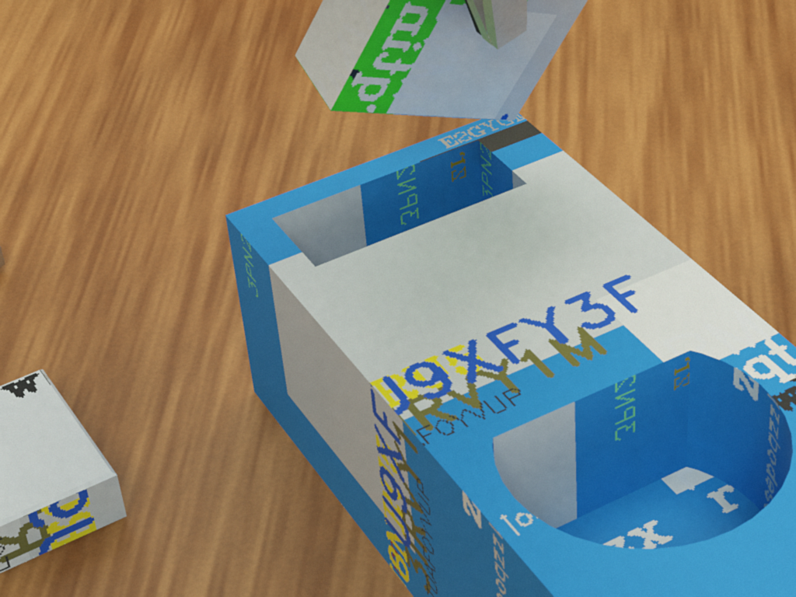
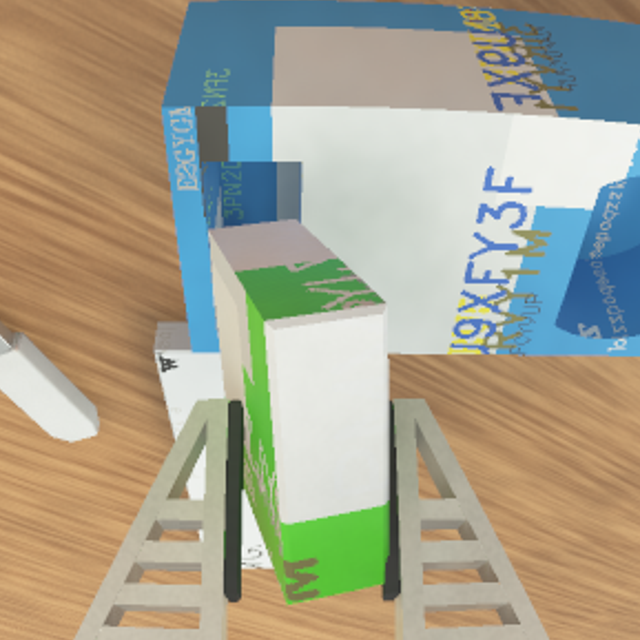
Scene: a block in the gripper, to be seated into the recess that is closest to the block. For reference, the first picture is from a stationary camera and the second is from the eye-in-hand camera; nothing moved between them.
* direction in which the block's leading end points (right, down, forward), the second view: [-0.25, -0.41, 0.88]
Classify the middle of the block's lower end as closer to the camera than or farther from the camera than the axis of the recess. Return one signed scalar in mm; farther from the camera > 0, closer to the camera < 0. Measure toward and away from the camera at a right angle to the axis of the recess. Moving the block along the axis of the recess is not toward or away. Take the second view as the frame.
-2
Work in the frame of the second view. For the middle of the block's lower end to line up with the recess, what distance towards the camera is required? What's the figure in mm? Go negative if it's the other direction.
-2
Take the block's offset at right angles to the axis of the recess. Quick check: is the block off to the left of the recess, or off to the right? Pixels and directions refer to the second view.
It's off to the right.
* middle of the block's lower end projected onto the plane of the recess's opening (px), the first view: x=414, y=201
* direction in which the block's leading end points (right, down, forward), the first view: [-0.43, 0.70, 0.57]
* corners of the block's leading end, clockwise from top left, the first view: x=299, y=62, x=473, y=75, x=506, y=120, x=330, y=111
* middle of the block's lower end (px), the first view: x=405, y=92
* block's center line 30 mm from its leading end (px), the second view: x=313, y=433
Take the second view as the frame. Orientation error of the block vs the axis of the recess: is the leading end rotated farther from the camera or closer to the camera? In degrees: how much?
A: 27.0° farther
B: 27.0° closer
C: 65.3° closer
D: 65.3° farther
A
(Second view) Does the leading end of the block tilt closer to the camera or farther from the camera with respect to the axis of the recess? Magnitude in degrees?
farther, 27.0°
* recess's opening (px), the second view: x=254, y=254
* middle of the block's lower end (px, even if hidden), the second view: x=260, y=339
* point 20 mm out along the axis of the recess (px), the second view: x=250, y=343
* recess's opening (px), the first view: x=399, y=200
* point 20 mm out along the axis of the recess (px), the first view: x=390, y=96
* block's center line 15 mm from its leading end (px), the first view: x=448, y=15
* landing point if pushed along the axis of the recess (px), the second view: x=264, y=246
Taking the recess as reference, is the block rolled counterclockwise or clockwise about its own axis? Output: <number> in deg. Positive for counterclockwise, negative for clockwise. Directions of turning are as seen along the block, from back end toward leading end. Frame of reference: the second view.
0.5
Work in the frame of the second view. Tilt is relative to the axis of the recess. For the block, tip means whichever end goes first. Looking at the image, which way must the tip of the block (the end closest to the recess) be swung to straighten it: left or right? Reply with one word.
right
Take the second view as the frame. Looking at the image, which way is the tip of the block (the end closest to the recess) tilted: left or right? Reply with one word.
left
